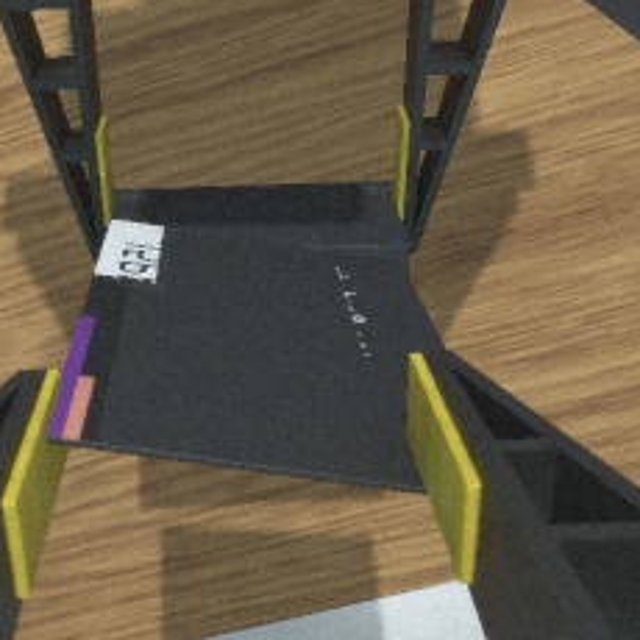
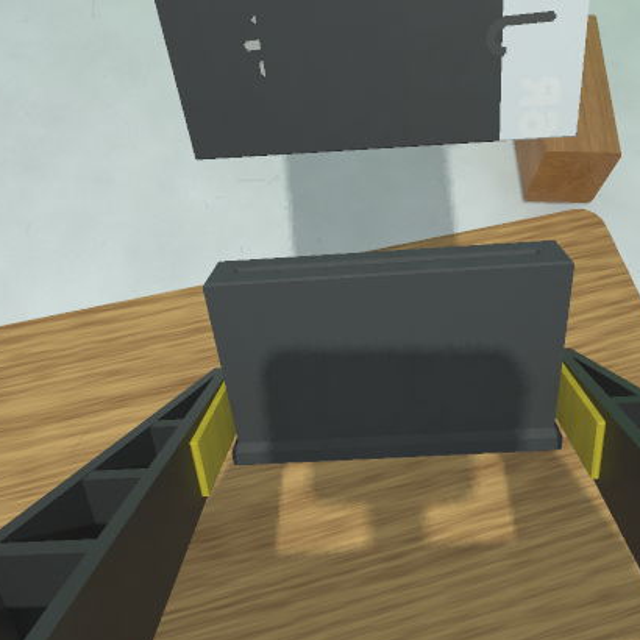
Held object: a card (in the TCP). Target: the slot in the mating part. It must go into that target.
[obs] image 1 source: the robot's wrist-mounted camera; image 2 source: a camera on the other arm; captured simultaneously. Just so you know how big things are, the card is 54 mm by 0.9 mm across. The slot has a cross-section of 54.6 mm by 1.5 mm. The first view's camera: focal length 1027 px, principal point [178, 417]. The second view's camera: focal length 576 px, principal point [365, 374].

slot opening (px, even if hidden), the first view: [252, 275]
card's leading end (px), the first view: [256, 242]
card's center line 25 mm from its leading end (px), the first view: [262, 287]
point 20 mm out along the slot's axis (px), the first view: [252, 313]
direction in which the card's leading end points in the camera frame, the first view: [0.03, -0.45, 0.89]
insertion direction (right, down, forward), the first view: [0.06, -0.49, 0.87]
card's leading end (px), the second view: [372, 148]
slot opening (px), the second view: [385, 261]
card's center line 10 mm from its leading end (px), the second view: [365, 68]
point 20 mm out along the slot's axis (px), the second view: [378, 145]
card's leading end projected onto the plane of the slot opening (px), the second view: [381, 295]
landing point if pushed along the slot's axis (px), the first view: [255, 204]
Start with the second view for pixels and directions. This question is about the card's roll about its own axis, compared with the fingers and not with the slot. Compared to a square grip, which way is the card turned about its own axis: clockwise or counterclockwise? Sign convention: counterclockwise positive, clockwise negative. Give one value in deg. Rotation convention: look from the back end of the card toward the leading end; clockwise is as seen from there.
-12
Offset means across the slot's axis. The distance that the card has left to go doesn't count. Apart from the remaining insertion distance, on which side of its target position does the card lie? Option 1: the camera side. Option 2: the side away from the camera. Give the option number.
1
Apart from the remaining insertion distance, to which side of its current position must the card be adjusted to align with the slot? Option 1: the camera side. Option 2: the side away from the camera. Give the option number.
2
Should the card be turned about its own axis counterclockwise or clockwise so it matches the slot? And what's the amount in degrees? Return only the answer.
11° counterclockwise
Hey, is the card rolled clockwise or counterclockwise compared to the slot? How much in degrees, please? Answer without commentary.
11° clockwise
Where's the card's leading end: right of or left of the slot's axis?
left
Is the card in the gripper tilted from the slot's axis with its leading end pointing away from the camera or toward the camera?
away
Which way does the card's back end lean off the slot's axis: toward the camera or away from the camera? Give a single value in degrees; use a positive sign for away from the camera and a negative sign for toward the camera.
-3
